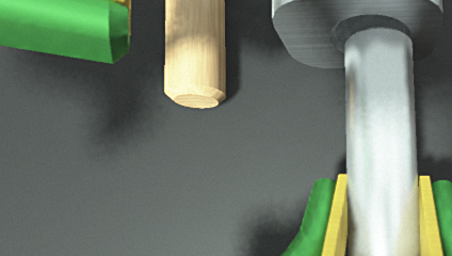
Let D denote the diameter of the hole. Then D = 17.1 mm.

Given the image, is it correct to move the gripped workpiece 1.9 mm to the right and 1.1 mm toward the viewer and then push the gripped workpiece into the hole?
No. That move goes the wrong way. Move the gripped workpiece 1.9 mm to the left and 1.1 mm toward the viewer. Then push it straight in.
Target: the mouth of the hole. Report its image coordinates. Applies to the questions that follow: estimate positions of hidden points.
x=370, y=38
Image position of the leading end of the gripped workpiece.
x=378, y=43
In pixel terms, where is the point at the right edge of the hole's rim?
x=404, y=37
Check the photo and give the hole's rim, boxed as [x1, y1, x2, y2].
[335, 18, 404, 54]
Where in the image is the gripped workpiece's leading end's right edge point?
x=407, y=42
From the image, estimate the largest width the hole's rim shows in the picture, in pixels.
69 px
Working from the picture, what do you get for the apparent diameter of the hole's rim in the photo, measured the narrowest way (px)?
36 px
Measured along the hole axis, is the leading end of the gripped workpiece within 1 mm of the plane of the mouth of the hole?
Yes
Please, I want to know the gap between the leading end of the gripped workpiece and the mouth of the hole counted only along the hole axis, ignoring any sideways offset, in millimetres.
0.7 mm
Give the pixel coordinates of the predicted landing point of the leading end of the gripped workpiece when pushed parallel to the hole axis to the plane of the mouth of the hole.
x=378, y=40
